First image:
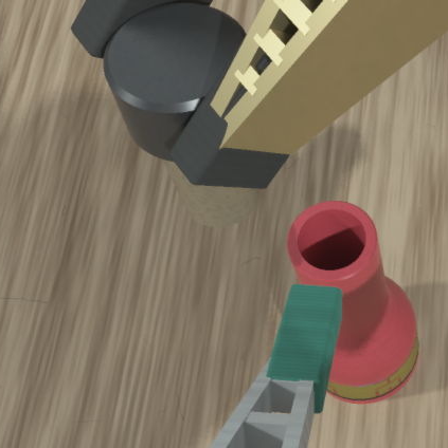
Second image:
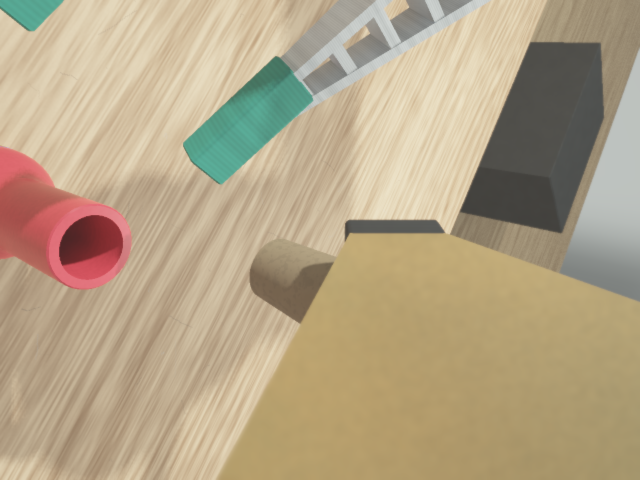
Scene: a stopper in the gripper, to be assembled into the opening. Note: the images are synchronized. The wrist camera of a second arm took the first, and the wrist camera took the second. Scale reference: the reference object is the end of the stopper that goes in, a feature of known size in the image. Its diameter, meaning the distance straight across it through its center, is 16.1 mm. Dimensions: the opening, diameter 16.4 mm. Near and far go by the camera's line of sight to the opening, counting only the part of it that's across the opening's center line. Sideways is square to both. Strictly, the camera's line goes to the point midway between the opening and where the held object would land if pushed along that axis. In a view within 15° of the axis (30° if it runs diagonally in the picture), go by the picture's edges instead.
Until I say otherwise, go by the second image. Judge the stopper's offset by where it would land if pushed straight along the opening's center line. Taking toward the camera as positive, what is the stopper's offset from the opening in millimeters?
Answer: -15.7 mm
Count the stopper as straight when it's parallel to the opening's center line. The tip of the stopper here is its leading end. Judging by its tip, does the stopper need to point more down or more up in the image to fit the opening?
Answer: down
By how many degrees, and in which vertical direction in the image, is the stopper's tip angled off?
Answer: 5° up
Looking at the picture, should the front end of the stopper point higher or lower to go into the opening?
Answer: lower
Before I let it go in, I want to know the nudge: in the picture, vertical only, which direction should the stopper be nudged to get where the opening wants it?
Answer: Down
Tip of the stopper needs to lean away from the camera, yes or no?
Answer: No
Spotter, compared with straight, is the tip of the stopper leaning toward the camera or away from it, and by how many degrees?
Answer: Away from the camera, 3°
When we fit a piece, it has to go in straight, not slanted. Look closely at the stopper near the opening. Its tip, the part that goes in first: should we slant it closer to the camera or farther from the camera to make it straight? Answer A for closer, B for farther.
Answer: A
